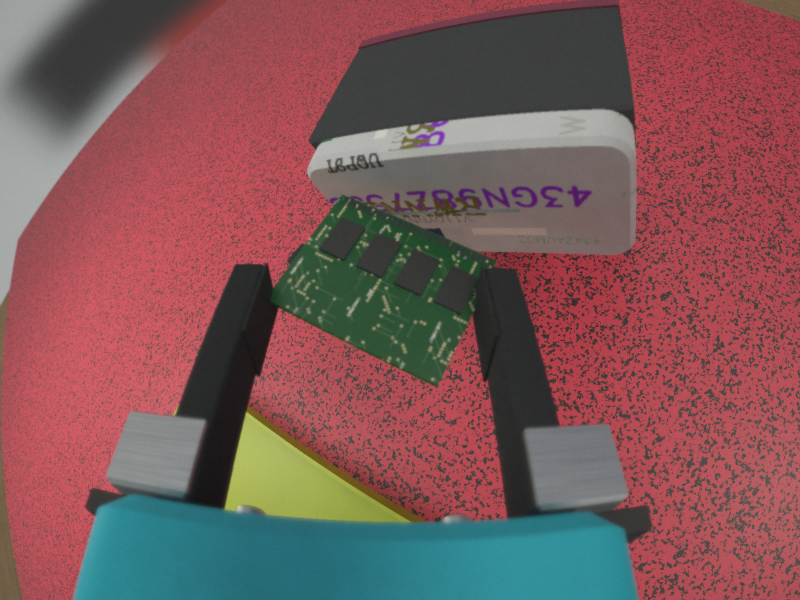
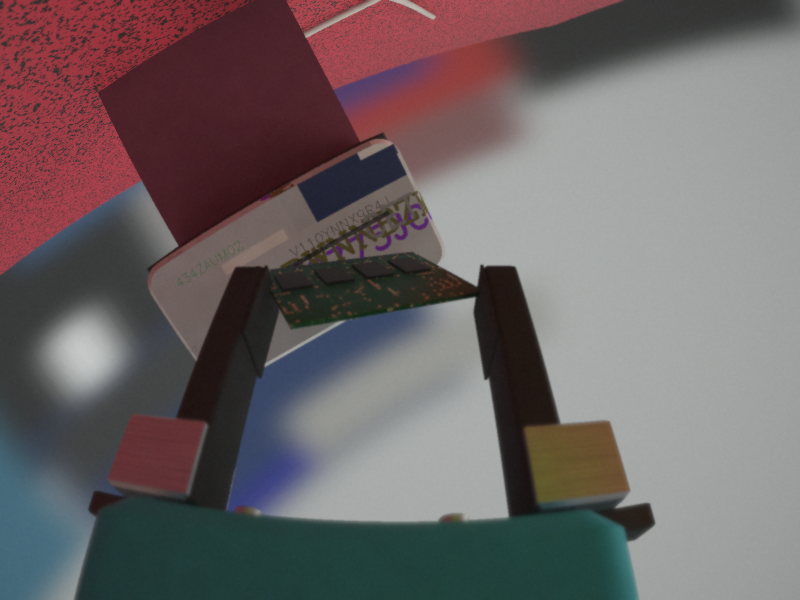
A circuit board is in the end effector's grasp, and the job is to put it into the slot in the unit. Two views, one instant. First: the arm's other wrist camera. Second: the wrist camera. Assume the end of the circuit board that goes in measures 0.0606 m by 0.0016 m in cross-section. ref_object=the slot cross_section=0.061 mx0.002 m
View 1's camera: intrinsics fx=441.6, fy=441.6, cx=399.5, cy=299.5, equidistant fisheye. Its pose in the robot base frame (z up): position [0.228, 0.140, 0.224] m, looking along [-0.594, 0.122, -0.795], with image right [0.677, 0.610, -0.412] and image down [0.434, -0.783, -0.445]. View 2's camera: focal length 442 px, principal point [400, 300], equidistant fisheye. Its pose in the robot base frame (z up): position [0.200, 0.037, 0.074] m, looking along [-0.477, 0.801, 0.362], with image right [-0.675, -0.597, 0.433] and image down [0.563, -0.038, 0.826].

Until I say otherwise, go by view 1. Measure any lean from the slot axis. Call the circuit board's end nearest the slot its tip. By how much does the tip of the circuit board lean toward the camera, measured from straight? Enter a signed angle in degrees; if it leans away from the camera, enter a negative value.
-4°
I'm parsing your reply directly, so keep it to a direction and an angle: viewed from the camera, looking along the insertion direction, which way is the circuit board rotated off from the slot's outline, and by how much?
clockwise 26°
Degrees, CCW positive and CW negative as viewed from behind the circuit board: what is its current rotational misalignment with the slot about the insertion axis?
-26°
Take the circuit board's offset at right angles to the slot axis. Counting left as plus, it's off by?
6 mm
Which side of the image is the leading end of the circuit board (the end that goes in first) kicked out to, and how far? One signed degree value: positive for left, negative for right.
-12°
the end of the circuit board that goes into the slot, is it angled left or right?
right
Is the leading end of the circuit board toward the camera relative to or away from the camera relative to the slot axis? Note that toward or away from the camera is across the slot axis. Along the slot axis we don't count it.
toward
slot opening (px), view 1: [439, 212]
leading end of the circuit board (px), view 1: [416, 226]
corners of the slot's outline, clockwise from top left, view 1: [369, 213], [517, 209], [518, 212], [371, 216]
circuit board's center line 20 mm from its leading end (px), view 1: [390, 269]
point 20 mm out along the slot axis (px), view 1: [426, 258]
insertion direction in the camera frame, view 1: [0.26, -0.89, 0.37]
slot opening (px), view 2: [321, 249]
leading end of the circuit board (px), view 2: [340, 262]
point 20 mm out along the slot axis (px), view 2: [326, 258]
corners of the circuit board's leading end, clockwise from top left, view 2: [262, 270], [409, 251], [409, 255], [263, 274]
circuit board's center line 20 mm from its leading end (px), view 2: [359, 277]
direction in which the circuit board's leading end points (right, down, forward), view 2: [-0.44, -0.34, 0.83]
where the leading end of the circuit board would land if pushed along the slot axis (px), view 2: [337, 257]
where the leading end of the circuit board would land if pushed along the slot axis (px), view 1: [423, 203]
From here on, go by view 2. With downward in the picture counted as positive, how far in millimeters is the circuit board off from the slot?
+3 mm
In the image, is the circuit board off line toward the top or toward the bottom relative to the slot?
Toward the bottom
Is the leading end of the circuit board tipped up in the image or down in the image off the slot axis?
up
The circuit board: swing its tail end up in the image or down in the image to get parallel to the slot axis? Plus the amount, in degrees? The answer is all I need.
up, 5°
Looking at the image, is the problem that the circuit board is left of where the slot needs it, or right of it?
It's right of it.
